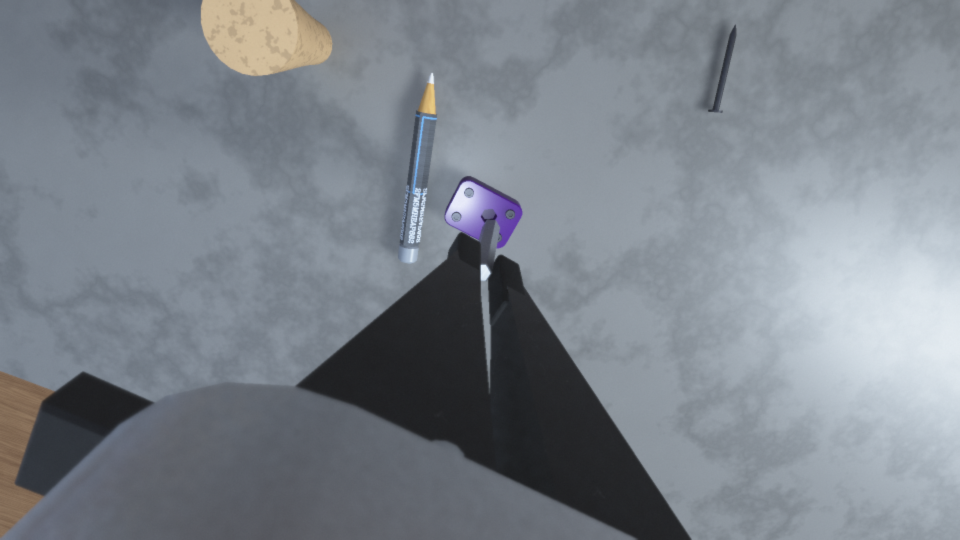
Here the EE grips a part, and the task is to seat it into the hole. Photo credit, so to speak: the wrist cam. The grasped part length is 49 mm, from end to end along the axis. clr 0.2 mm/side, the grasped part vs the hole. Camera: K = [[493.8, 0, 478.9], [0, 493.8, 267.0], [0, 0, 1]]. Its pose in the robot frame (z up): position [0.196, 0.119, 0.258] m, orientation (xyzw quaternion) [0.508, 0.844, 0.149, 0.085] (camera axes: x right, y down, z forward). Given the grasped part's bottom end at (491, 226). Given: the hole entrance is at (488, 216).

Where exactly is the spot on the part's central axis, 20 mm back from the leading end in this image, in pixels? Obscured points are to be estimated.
(487, 242)
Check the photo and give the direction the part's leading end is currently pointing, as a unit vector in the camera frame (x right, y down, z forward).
[0.09, -0.39, 0.92]
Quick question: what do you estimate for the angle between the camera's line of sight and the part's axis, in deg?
19
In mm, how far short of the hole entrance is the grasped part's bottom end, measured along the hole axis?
Can't tell exactly from nearly end-on: probably 17 to 41 mm. A look from the side would help.
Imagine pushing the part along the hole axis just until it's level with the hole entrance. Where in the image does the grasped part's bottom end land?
(489, 214)
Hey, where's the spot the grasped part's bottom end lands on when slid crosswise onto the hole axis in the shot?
(490, 228)
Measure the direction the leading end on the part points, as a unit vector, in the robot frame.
[-0.10, 0.06, -0.99]
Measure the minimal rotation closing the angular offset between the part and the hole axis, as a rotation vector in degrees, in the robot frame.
[-4, -6, 0]
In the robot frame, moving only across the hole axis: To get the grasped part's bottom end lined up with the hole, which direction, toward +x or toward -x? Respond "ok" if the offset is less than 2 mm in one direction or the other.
ok
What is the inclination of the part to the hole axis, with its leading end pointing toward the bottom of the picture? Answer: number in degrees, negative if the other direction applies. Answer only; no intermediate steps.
-3
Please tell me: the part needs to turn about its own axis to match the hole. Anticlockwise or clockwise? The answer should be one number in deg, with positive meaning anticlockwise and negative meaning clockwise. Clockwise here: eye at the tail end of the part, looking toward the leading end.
3
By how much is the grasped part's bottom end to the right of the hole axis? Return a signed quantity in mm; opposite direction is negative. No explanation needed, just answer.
0.4
